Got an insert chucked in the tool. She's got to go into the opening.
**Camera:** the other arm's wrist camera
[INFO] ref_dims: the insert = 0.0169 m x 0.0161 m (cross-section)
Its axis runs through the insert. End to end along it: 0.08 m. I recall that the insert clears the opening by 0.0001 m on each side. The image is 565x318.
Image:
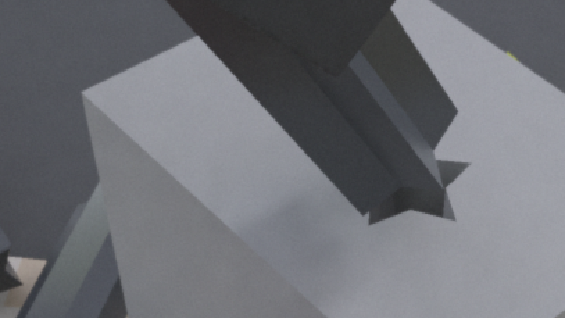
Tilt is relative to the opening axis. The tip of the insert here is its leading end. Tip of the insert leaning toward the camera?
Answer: No
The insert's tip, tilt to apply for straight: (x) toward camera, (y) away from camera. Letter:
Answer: x
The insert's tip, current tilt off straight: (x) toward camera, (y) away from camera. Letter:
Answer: y
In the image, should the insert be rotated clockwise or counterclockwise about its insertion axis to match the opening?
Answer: counterclockwise
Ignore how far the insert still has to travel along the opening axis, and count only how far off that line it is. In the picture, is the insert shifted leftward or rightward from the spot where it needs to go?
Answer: It's shifted leftward.
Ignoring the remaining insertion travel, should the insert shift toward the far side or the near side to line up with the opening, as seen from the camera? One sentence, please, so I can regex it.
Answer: It should shift toward the far side.
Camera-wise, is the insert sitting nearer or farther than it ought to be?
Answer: nearer
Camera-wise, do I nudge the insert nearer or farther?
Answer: farther
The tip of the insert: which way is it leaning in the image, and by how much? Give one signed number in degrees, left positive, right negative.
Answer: -25°
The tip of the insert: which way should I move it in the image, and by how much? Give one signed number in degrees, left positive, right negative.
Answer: 25°
